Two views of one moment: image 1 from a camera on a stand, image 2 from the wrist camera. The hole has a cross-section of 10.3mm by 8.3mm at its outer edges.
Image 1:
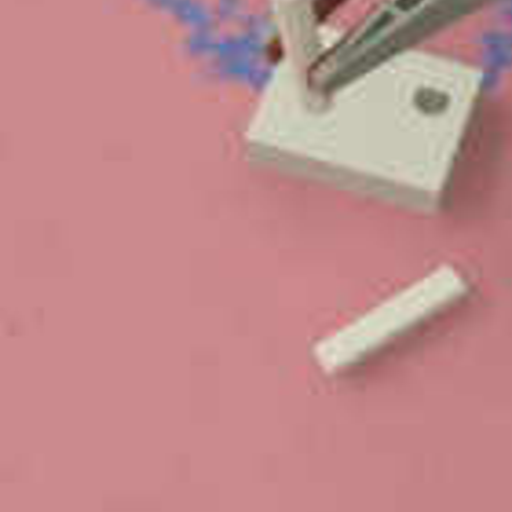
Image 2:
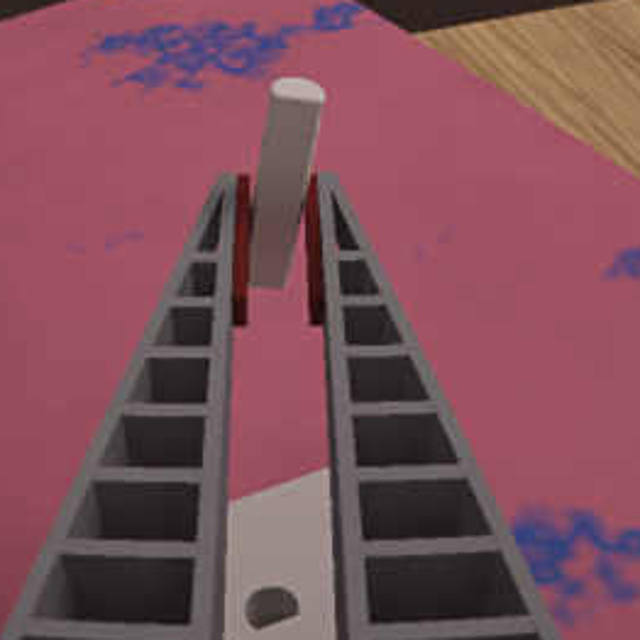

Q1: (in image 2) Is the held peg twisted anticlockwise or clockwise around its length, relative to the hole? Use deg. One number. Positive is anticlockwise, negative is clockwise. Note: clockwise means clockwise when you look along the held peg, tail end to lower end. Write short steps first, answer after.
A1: Across its lower end, its midline runs from (239, 277) to (287, 282)
Matched to the hole, that would run from (241, 283) to (285, 276)
So it's rolled about 22° clockwise
Answer: -22
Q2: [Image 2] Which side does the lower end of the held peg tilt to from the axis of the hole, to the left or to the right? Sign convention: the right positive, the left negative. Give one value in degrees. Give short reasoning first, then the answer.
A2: Lower end at (263, 280)
30 mm back along its center line: (288, 146)
If it were straight, that would be at (249, 144)
The difference has a component of 38.5 px to the right
At about 5.99 px/mm, that's 38.5 / 5.99 = 6.4 mm
Its tail end leans asin(6.4 / 30) = 12° that way, so its lower end points to the left
Answer: -12
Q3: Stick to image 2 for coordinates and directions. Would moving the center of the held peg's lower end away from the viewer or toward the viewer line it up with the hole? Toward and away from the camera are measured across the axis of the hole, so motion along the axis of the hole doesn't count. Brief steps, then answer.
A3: Image 2: lower end at (263, 280), hole at (271, 609)
Image 1: lower end at (318, 102), hole at (432, 99)
Let g be the gap along the axis, d the offset away from image 2's camera, and s the offset to the right in image 2
s ≈ 6.1 mm
In image 2 it looks 59.5 mm out along the axis: 0.52 g + 0.86 d - 0.03 s = 59.5
In image 1 it looks -2.2 mm out along the axis: 0.56 g - 0.71 d + 0.44 s = -2.2
Solving: g = 44.9 mm, d = 42.3 mm
Answer: toward
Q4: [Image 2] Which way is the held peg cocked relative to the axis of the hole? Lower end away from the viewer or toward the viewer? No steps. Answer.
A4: away
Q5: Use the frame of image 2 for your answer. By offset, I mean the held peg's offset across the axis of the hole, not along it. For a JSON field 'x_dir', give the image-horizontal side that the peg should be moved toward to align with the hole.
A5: left
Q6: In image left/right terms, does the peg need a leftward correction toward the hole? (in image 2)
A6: Yes
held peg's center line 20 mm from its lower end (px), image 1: (303, 46)
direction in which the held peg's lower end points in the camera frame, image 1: [0.12, 0.68, 0.73]
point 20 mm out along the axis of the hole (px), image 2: (262, 551)
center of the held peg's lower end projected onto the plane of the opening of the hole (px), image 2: (280, 438)
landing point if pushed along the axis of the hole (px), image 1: (320, 199)
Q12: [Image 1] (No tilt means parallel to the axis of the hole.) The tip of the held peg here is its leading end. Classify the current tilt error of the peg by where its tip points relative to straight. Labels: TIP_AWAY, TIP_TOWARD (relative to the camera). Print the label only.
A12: TIP_TOWARD
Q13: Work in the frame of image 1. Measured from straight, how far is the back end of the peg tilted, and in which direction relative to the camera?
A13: 8°, away from the camera
